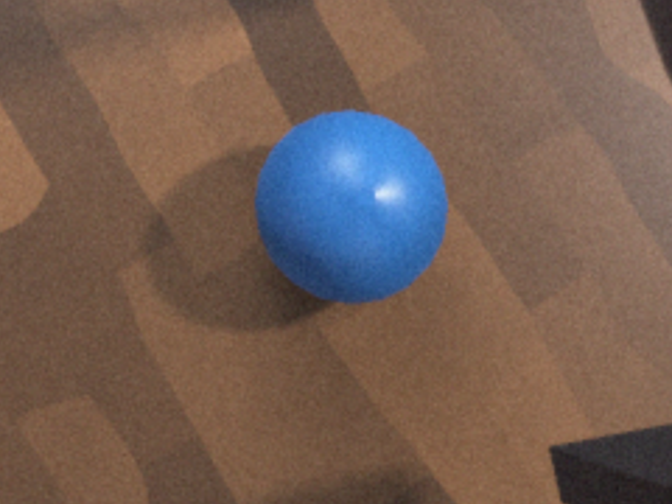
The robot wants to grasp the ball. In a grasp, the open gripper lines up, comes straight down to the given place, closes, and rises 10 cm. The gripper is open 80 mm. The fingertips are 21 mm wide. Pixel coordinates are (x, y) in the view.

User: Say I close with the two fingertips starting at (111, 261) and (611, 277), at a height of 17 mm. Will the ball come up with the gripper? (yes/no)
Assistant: yes
